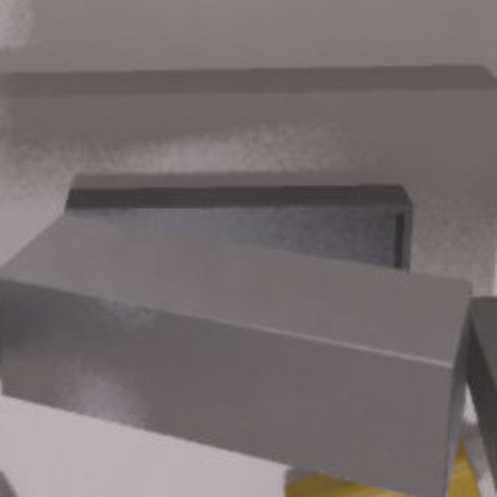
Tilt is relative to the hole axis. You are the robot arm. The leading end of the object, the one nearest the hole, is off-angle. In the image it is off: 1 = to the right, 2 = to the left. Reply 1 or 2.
1
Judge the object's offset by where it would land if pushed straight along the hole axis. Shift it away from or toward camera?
Away
